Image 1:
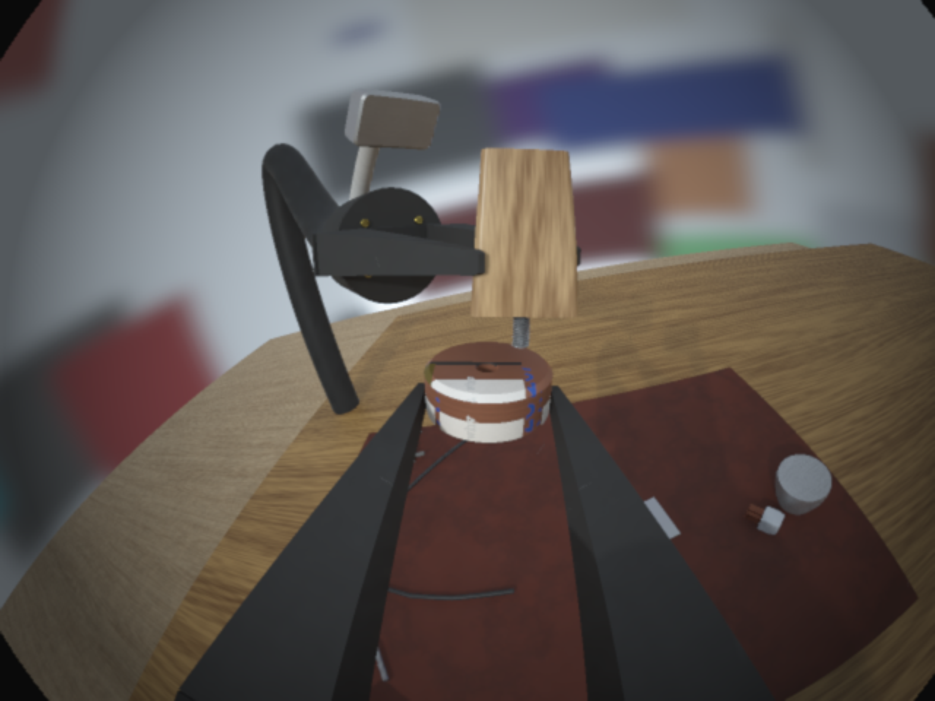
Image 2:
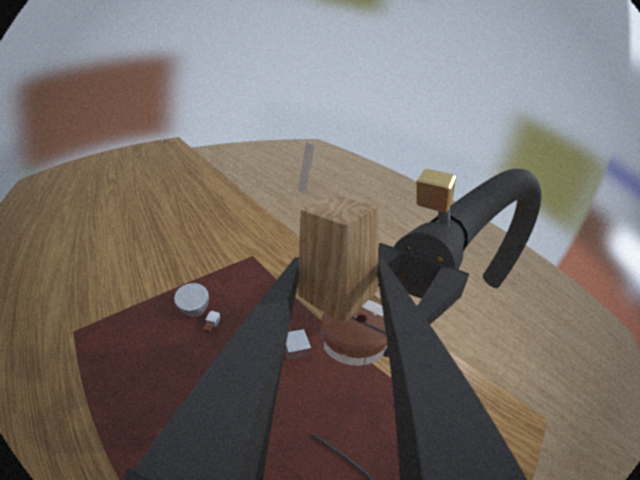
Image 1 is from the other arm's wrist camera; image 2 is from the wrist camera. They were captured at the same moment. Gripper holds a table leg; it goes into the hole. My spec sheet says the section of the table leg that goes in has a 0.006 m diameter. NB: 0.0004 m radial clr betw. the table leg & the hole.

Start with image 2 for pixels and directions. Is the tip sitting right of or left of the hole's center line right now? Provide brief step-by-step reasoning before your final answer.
Tip at (337, 311), hole at (361, 318)
Gap along the axis ≈ 4.6 mm
Pushed straight in, it lands at (337, 316)
Its miss has a component of 23.6 px left
Scale that way ≈ 1.7 px/mm
Offset = 23.6 / 1.7 = 13.9 mm
=> Left
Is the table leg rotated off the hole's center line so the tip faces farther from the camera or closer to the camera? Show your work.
If it were straight, the table leg would be seen about 47° from end-on
It's seen about 44° from end-on
Its rear end leans 47 - 44 = 3° closer to the camera, so its tip points farther from the camera
=> Farther
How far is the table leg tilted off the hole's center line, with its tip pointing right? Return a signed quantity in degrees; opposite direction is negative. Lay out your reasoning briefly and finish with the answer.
Tip at (337, 311)
50 mm back along its center line: (339, 234)
If it were straight, that would be at (341, 231)
The difference has a component of 1.4 px left
At about 2.15 px/mm, that's 1.4 / 2.15 = 0.7 mm
Its rear end leans asin(0.7 / 50) = 1° that way, so its tip points right
=> 1
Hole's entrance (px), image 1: (486, 367)
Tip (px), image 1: (520, 345)
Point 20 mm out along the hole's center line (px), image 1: (487, 308)
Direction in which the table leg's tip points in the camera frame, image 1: [0.01, 0.94, 0.34]
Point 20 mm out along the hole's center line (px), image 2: (364, 291)
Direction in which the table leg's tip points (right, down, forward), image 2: [0.00, 0.88, 0.47]
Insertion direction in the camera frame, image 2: [-0.02, 0.90, 0.43]
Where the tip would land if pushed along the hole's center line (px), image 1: (520, 357)
